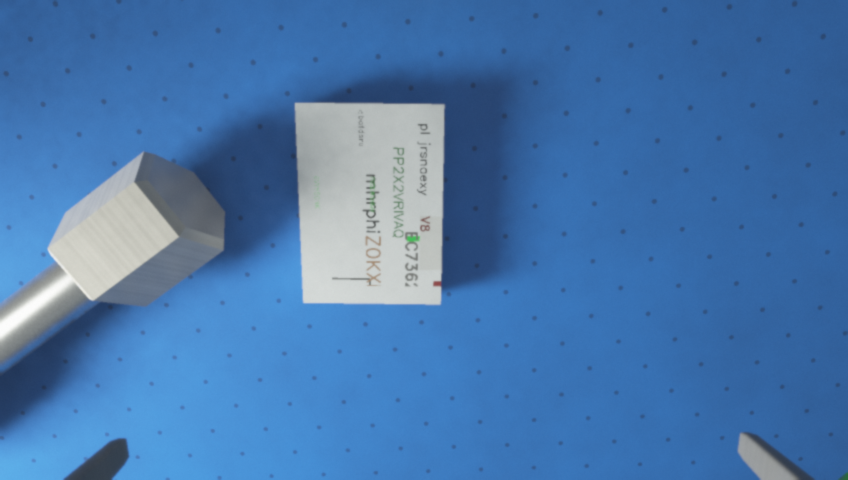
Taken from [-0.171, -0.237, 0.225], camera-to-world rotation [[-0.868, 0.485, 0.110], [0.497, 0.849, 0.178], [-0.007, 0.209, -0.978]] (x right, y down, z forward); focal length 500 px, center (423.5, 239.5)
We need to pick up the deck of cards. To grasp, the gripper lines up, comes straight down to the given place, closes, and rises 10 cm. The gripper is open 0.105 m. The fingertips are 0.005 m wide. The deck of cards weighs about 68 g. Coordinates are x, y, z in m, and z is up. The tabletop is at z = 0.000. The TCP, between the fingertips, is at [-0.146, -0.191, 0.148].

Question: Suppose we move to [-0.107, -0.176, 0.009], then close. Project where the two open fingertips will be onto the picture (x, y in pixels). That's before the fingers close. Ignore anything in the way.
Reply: [257, 324] and [486, 322]

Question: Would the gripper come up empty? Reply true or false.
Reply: true

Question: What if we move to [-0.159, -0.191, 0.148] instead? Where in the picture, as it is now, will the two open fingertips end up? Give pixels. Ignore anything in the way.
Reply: [191, 413] and [813, 407]

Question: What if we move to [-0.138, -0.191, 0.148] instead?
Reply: [88, 466] and [693, 461]
